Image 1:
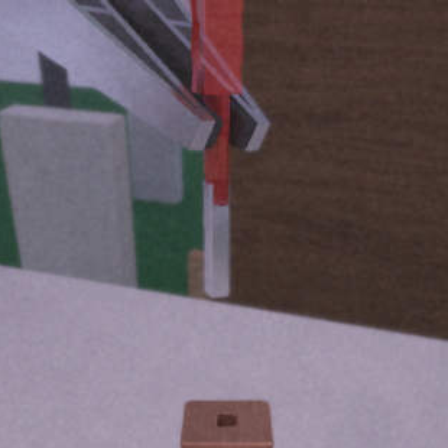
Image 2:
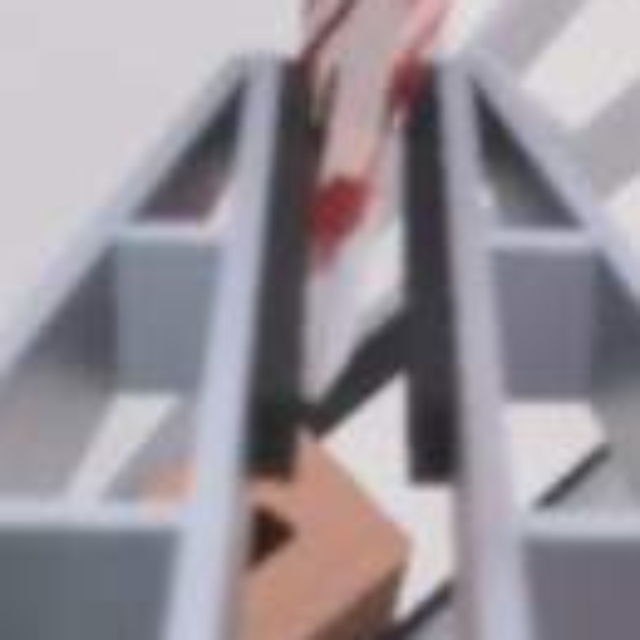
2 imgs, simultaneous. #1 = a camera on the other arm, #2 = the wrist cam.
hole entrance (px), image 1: [226, 420]
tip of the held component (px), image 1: [216, 293]
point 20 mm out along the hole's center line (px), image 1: [227, 314]
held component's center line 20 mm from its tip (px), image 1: [216, 167]
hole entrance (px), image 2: [256, 535]
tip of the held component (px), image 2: [312, 367]
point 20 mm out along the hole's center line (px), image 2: [281, 386]
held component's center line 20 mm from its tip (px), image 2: [346, 183]
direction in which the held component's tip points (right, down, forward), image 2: [-0.11, 0.67, 0.73]
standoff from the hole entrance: 23.8 mm
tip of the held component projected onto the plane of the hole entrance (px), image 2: [279, 547]
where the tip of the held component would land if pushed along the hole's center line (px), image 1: [217, 421]

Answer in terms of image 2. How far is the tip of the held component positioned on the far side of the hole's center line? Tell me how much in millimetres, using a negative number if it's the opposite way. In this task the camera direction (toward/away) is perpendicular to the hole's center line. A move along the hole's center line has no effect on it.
-0.5

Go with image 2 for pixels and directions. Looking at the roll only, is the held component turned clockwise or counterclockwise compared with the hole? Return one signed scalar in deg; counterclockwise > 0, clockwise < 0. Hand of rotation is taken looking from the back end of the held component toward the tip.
16.5

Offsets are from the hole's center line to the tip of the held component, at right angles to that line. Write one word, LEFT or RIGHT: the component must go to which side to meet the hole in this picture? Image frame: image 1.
RIGHT

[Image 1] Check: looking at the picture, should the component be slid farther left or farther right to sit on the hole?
Farther right
